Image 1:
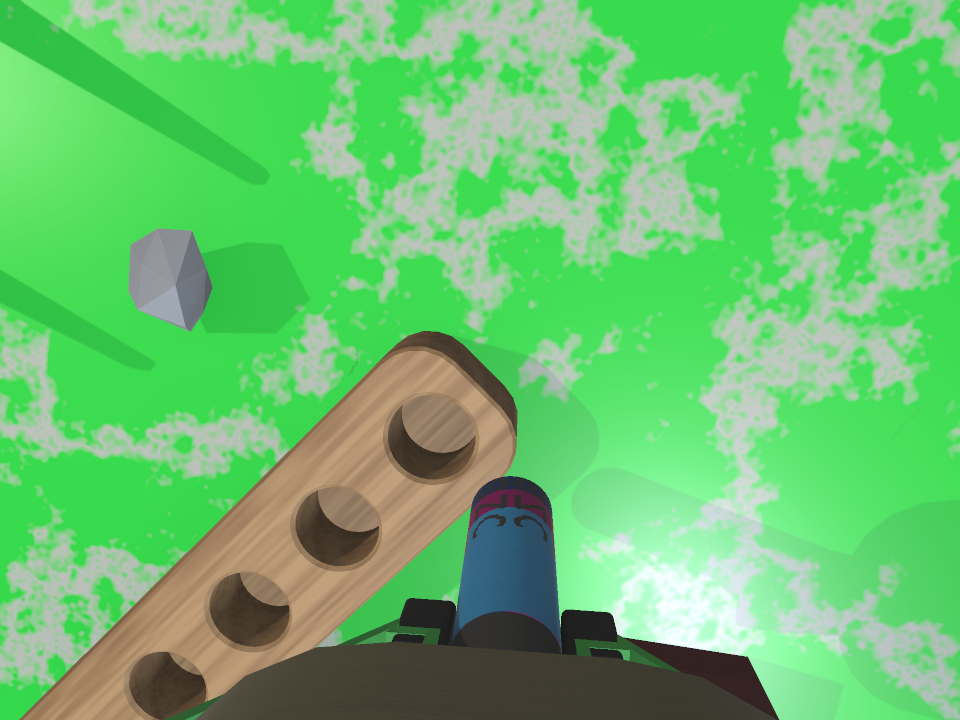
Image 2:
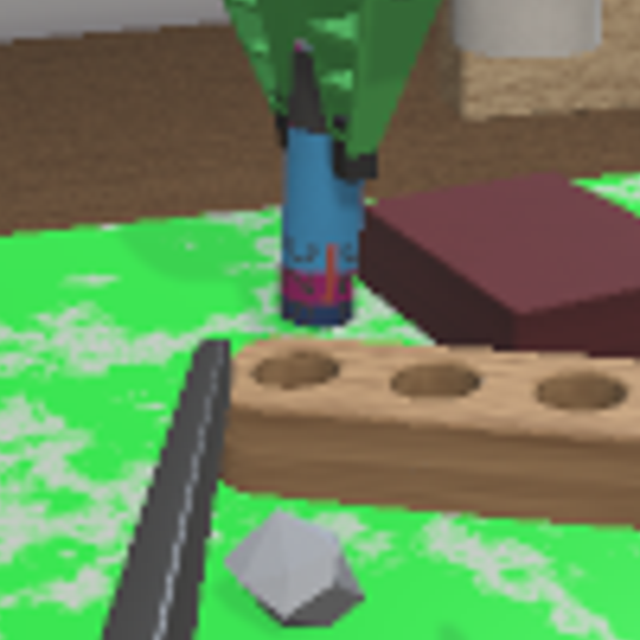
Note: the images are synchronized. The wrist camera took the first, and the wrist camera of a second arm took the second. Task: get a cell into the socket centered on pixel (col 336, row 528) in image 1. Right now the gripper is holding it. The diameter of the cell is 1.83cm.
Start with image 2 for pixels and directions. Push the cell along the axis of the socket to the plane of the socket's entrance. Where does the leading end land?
[315, 325]
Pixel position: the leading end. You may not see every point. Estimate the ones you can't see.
[315, 316]
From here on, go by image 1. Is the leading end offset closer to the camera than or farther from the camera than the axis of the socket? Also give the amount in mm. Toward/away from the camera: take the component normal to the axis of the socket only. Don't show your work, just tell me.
closer, 19.1 mm
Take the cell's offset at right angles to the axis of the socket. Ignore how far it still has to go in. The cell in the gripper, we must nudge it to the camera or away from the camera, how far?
Away from the camera, 19.1 mm.
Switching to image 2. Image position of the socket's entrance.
[434, 378]
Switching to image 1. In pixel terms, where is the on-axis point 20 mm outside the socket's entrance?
[310, 571]
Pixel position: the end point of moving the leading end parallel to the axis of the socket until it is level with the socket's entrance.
[511, 507]
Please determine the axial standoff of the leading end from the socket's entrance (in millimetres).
2.2 mm
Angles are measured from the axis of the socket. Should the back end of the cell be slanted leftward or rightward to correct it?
It should be slanted leftward.
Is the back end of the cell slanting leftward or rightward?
It slants rightward.
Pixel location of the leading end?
[511, 511]
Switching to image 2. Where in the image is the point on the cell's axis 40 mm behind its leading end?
[325, 152]
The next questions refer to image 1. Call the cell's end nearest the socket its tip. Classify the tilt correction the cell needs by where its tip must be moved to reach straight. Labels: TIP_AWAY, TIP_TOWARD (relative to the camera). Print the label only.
TIP_AWAY
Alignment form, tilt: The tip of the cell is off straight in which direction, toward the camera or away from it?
The tip is off straight by 6° toward the camera.
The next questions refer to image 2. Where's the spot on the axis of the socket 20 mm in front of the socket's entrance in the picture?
[433, 294]
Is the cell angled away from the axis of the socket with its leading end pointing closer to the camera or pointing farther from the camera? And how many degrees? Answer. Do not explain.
closer, 4 deg
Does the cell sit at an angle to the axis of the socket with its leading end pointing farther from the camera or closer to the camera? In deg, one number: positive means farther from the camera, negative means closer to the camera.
-4
